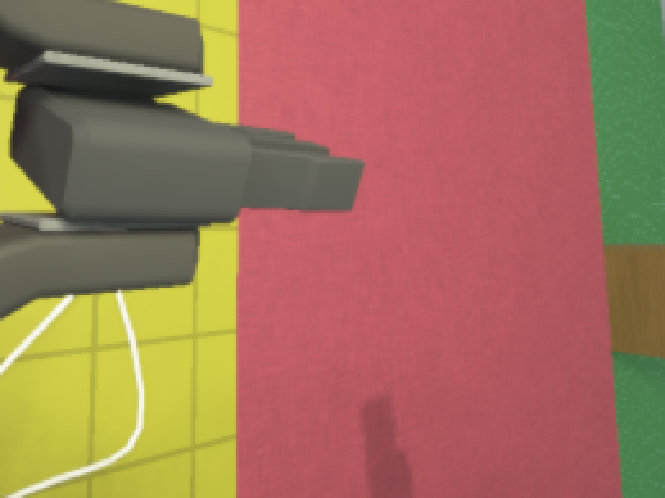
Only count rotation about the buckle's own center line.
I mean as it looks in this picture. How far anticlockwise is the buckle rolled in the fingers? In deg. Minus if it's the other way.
-18
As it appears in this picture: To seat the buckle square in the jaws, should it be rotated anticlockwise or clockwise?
Anticlockwise
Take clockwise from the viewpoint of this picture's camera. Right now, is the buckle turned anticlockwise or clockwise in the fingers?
Clockwise
